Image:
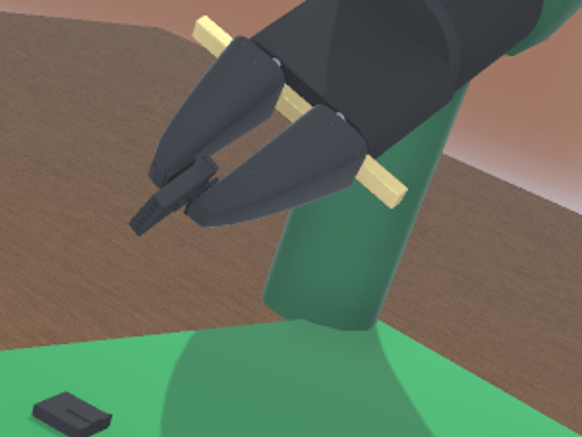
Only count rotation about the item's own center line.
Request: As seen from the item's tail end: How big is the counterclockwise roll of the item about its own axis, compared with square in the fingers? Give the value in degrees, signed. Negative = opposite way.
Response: +14
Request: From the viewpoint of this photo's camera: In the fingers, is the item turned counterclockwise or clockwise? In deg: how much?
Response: Clockwise, 14°
